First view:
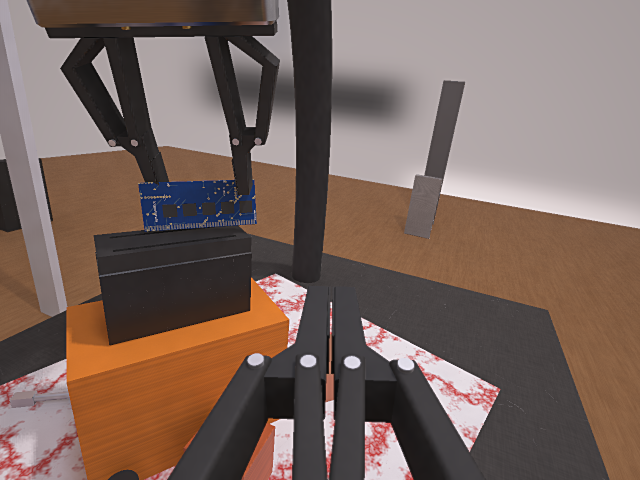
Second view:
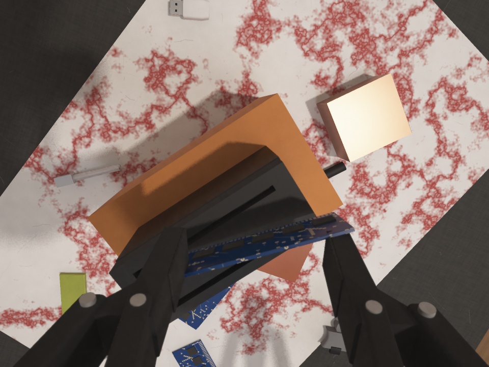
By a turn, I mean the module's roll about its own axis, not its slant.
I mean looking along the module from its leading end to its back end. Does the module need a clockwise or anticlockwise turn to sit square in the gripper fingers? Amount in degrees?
17° anticlockwise
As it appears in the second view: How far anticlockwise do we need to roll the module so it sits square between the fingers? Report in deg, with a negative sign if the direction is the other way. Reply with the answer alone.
-17
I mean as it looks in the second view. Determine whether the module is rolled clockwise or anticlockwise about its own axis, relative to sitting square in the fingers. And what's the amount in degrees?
17° anticlockwise
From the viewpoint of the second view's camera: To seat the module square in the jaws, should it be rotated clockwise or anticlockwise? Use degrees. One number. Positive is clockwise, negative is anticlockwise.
17
